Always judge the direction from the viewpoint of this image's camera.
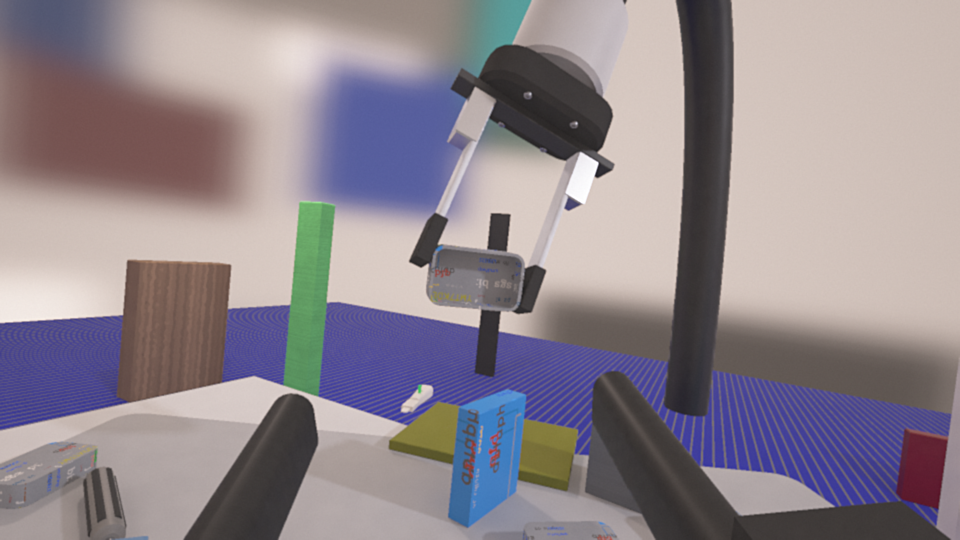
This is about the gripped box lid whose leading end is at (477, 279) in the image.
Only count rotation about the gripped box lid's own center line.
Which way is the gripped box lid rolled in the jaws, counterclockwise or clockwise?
Counterclockwise
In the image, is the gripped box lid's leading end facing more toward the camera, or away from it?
Toward
